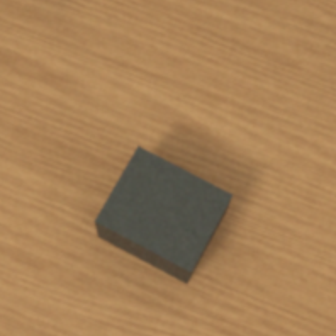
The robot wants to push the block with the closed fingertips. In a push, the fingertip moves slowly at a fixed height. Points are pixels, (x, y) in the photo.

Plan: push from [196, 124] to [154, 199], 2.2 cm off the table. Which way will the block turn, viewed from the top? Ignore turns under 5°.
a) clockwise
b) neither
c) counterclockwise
c
